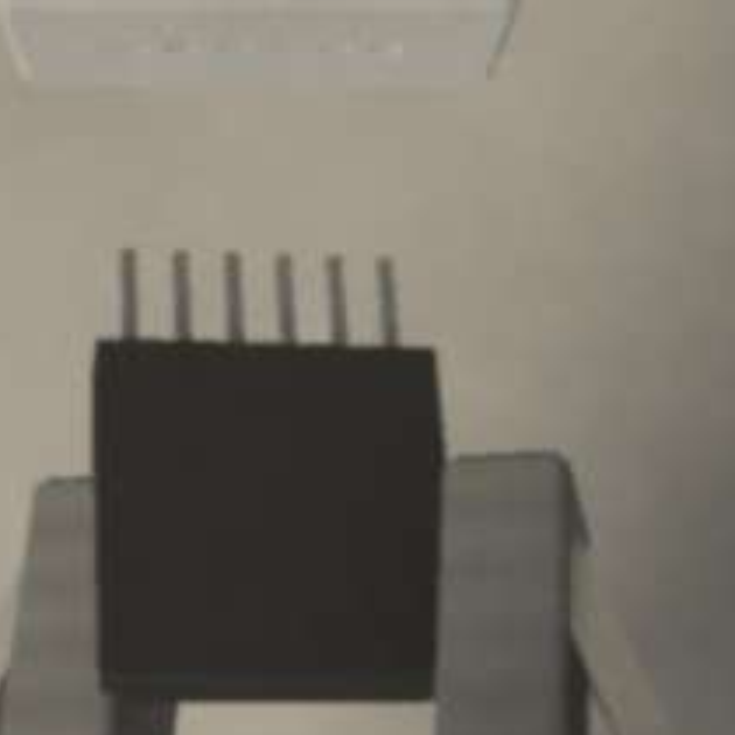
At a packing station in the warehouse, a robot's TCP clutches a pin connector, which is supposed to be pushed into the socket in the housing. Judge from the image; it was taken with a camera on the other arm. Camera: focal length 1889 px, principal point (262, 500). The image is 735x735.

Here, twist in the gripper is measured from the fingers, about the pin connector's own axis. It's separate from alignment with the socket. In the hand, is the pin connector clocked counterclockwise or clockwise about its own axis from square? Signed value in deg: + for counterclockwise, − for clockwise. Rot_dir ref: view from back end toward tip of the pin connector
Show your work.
Across its tip, its midline runs from (120, 251) to (390, 261)
Square in the fingers, that would run from (127, 281) to (390, 231)
So it's rolled about 24° clockwise
Answer: -24

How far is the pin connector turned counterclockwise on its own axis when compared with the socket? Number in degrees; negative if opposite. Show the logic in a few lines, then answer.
Across its tip, its midline runs from (120, 251) to (390, 261)
Matched to the socket, that would run from (119, 262) to (393, 250)
So it's rolled about 9° clockwise
Answer: -9

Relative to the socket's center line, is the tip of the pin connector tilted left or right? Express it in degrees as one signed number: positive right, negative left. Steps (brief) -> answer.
Tip at (256, 256)
20 mm back along its center line: (278, 641)
If it were straight, that would be at (256, 665)
The difference has a component of 21.3 px right
At about 21.52 px/mm, that's 21.3 / 21.52 = 1.0 mm
Its back end leans asin(1.0 / 20) = 3° that way, so its tip points left
Answer: -3

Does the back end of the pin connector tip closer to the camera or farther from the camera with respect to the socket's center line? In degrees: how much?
18° closer
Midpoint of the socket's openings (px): (257, 49)
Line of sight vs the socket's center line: 71°
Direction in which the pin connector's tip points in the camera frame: [-0.05, -0.91, 0.40]
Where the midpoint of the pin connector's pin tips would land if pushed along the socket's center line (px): (257, 50)
